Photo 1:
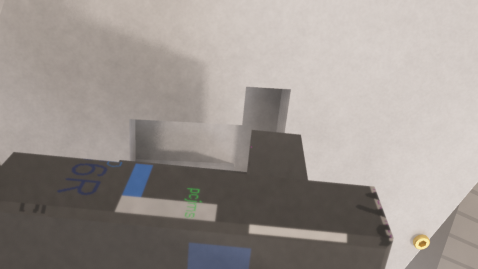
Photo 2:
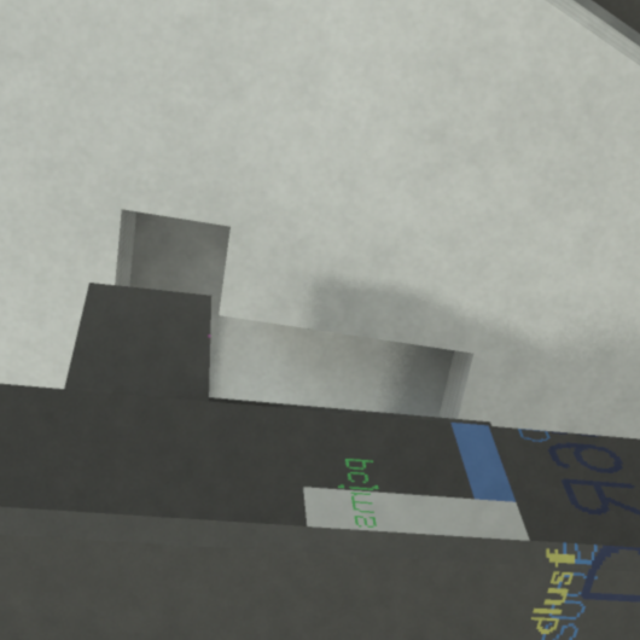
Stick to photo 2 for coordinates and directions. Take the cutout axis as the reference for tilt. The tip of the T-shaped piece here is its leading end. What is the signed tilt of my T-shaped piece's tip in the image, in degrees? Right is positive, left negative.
-6°
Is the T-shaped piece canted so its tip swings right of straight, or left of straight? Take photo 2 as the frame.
Left
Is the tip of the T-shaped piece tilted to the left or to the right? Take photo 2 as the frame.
The tip is tilted to the left.
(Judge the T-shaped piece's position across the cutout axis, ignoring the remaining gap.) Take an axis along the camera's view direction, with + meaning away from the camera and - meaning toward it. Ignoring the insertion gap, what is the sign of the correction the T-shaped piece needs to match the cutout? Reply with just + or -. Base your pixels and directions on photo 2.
+
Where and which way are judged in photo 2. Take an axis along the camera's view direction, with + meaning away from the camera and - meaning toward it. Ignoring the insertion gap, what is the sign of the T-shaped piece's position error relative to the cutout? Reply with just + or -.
-
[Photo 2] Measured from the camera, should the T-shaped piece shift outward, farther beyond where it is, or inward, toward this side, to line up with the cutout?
Outward
